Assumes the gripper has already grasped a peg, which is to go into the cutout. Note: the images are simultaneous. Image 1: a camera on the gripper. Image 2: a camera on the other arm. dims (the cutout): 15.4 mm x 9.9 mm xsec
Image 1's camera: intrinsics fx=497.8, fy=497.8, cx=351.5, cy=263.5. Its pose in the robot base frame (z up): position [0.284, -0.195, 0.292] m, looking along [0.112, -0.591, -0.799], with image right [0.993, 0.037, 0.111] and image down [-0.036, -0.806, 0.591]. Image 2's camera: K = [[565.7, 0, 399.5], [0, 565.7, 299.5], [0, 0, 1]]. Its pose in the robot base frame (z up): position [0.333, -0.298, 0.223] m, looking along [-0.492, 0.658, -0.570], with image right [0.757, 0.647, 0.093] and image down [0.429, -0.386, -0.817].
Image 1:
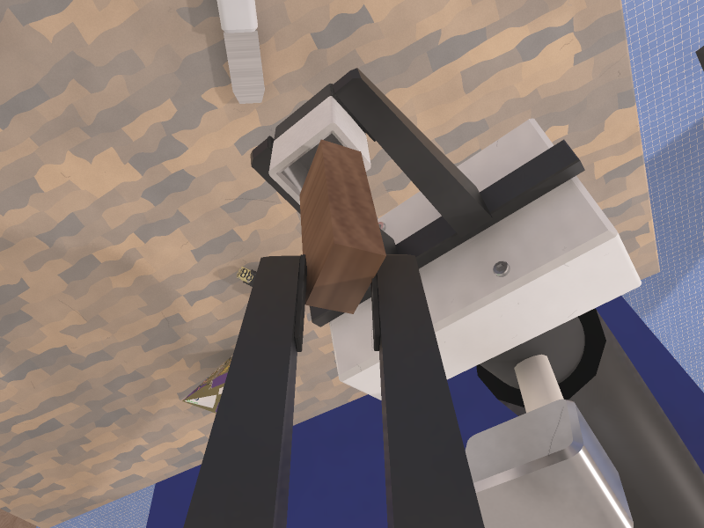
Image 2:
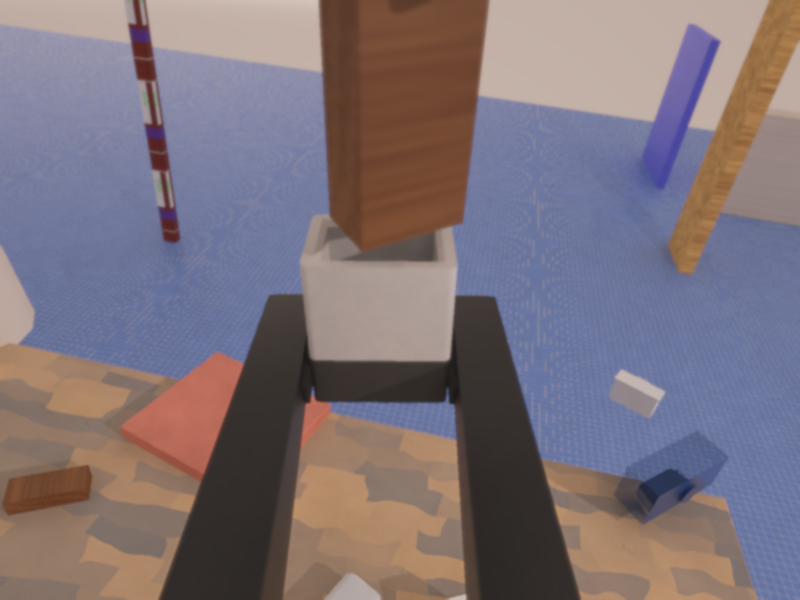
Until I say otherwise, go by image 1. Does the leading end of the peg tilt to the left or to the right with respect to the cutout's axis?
Left
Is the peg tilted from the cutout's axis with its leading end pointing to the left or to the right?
Left
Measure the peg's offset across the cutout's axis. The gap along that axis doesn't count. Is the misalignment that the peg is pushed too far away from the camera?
No
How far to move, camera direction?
1 mm away from the camera.
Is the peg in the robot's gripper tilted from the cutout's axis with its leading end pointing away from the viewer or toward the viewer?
Toward
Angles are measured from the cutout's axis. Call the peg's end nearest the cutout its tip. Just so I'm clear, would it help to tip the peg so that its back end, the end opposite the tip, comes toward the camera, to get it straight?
Yes
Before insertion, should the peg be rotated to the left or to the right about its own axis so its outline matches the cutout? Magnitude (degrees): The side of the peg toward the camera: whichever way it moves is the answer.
30 degrees right
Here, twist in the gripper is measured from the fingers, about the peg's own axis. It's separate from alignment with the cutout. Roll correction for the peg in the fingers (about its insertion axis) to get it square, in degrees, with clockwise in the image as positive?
-22°
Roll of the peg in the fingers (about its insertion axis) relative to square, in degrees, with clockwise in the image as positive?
22°
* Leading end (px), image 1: [329, 173]
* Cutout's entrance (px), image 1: [320, 169]
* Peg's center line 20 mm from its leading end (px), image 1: [337, 227]
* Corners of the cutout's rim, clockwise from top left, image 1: [280, 174], [332, 134], [359, 165], [309, 201]
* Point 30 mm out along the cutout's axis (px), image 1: [320, 249]
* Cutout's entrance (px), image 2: [380, 239]
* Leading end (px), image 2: [396, 219]
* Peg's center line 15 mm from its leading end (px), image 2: [400, 106]
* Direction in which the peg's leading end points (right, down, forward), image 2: [-0.03, 0.78, 0.63]
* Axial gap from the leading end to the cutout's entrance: 3 mm
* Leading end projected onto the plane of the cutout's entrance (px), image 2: [396, 242]
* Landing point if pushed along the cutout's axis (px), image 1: [329, 166]
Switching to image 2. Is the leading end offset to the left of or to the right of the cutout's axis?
Right
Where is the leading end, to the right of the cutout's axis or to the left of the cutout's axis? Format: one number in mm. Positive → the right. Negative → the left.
2
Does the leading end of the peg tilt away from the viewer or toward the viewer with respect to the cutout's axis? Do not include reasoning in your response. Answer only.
Away
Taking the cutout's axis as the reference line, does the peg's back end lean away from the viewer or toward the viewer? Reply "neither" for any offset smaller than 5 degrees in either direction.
neither
